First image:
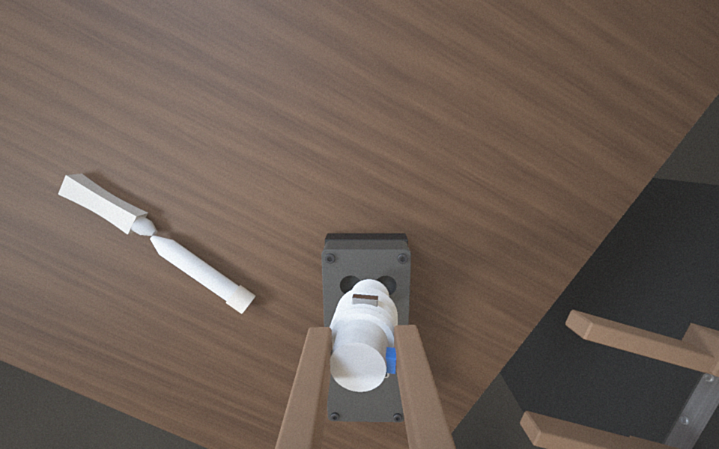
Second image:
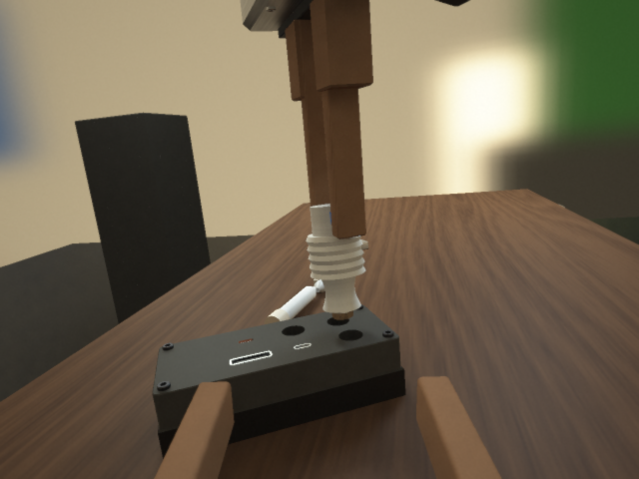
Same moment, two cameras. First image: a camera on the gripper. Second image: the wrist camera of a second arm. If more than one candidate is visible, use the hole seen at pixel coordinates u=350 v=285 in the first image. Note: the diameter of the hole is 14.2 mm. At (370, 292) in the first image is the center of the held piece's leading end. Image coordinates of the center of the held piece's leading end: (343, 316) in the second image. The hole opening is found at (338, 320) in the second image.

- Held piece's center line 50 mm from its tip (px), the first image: (361, 342)
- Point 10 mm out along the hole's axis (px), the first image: (349, 293)
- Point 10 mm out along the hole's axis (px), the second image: (336, 305)
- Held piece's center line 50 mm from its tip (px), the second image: (333, 233)
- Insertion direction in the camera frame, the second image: [0.09, 0.97, 0.23]
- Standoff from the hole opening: 8.1 mm
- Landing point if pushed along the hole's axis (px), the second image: (344, 329)
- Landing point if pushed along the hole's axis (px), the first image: (370, 286)
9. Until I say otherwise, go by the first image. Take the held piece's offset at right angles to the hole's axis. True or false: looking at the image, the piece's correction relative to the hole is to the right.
False
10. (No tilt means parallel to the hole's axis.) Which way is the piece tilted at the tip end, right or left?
Right
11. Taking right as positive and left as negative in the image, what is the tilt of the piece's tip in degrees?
5°
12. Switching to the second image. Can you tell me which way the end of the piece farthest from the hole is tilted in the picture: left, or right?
Left
